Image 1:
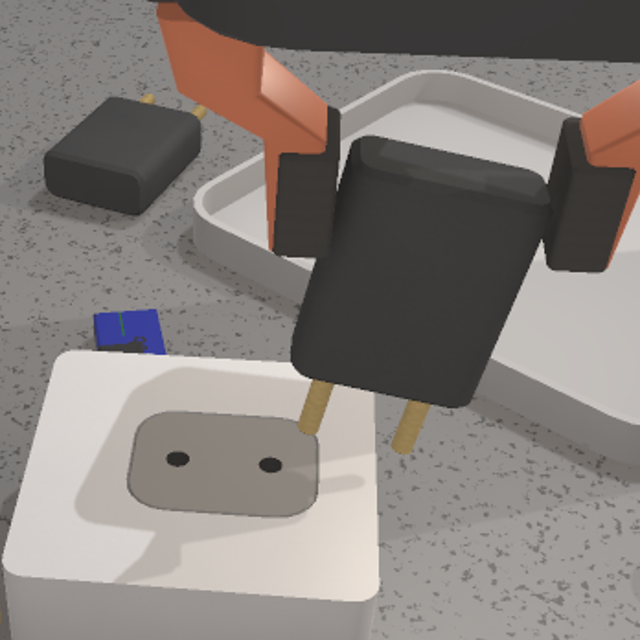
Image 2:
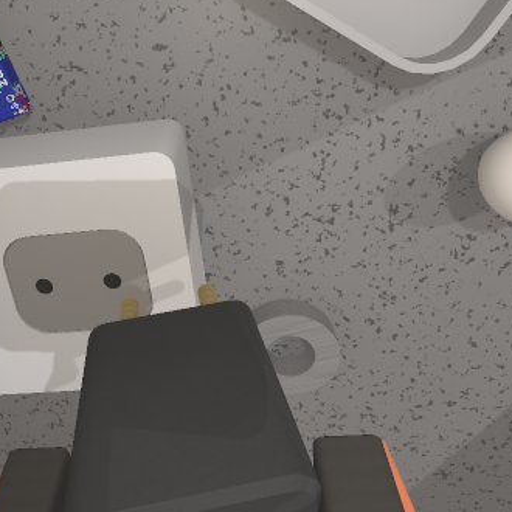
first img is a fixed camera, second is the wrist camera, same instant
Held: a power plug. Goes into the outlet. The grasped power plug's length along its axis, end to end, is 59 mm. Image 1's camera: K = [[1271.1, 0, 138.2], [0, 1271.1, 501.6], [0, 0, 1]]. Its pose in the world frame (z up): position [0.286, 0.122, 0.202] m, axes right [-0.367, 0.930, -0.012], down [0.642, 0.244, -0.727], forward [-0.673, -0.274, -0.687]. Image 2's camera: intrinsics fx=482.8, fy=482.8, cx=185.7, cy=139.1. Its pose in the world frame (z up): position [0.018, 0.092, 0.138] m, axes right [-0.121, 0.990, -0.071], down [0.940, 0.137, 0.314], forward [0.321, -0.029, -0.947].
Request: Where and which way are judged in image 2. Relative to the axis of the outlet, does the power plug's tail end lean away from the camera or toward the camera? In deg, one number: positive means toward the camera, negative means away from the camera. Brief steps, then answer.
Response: Tip at (168, 297)
50 mm back along its center line: (190, 487)
If it were straight, that would be at (132, 507)
The difference has a component of 30.6 px toward the camera
At about 4.88 px/mm, that's 30.6 / 4.88 = 6.3 mm
Its tail end leans asin(6.3 / 50) = 7° that way, so its tip points away from the camera
So: 7

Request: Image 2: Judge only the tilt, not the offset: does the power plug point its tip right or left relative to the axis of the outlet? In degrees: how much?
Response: Left, 8°

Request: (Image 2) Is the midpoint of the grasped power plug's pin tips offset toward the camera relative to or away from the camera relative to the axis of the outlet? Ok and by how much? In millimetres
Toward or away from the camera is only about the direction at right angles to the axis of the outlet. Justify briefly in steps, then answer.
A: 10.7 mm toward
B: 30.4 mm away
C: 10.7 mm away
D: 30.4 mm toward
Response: Image 2: tip at (168, 297), outlet at (78, 283)
Image 1: tip at (354, 439), outlet at (224, 462)
Let g be the gap along the axis, d the offset away from image 2's camera, and s the offset to the right in image 2
s ≈ 23.1 mm
In image 2 it looks -5.5 mm out along the axis: 0.62 g + 0.78 d - 0.11 s = -5.5
In image 1 it looks 5.6 mm out along the axis: 0.75 g - 0.59 d - 0.31 s = 5.6
Solving: g = 8.6 mm, d = -10.7 mm
So: A
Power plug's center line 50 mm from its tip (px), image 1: (436, 216)
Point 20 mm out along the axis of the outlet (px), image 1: (227, 384)
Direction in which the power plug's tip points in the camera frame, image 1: [-0.17, 0.74, 0.65]
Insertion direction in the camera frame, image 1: [0.01, 0.73, 0.69]
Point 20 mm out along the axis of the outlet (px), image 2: (53, 335)
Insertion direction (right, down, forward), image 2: [0.07, -0.31, 0.95]
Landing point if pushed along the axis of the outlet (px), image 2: (171, 277)
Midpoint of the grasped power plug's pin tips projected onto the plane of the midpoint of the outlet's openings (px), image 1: (349, 471)
